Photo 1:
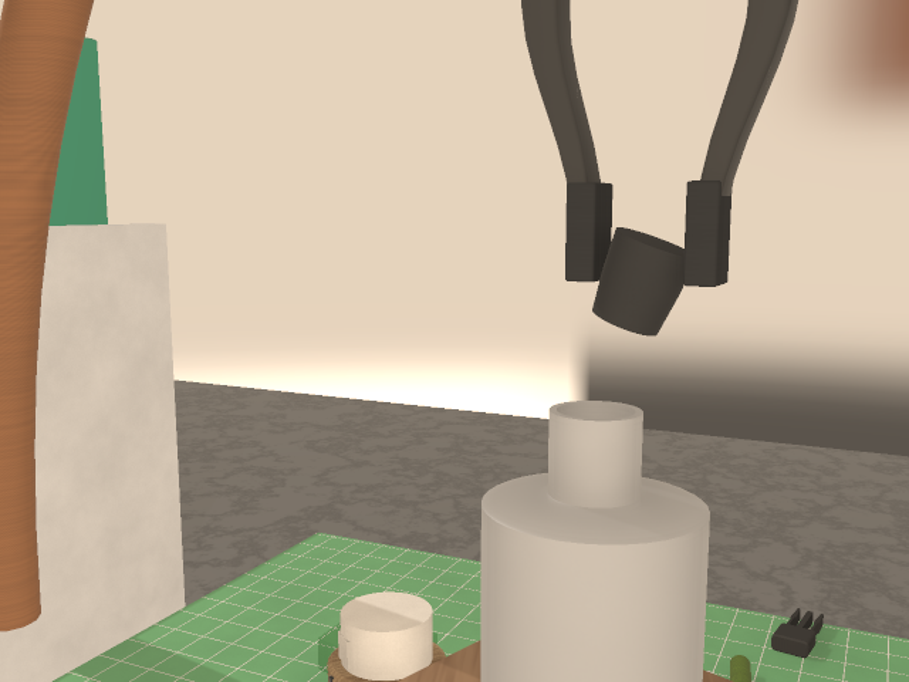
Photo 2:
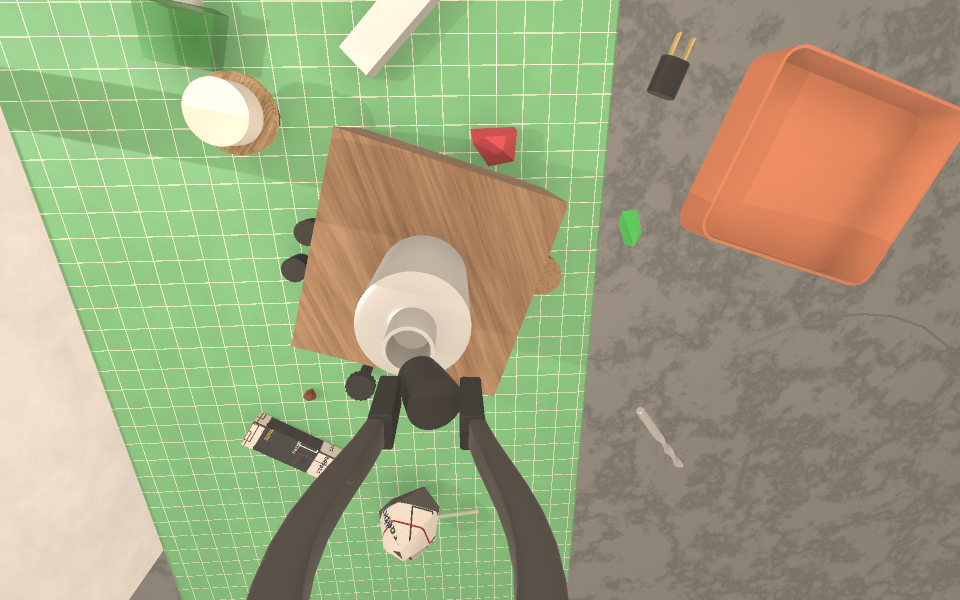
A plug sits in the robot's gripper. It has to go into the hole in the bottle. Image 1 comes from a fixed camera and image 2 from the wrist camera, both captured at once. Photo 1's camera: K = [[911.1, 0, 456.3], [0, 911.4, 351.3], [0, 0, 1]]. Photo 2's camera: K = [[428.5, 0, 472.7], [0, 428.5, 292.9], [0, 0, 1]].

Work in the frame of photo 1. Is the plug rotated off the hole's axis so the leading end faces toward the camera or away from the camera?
away
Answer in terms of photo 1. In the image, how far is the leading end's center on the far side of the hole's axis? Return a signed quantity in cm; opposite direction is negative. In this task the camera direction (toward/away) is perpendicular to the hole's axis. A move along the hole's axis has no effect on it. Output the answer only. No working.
-0.09
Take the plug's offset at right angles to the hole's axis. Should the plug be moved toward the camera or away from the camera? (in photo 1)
away from the camera
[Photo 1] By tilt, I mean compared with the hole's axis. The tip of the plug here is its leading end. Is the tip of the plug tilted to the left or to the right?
The tip is tilted to the left.
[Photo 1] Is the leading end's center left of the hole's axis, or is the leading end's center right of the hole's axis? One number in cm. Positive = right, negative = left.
0.73
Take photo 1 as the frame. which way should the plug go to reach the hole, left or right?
left
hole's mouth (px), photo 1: (595, 410)
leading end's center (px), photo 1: (624, 321)
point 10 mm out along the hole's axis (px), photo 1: (596, 375)
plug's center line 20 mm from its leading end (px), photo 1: (651, 254)
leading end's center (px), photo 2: (418, 375)
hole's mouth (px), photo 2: (408, 350)
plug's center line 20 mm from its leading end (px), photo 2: (432, 399)
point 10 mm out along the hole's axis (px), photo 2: (406, 360)
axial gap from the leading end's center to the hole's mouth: 2.56 cm
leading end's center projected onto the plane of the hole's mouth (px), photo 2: (422, 348)
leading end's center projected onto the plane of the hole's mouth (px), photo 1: (622, 411)
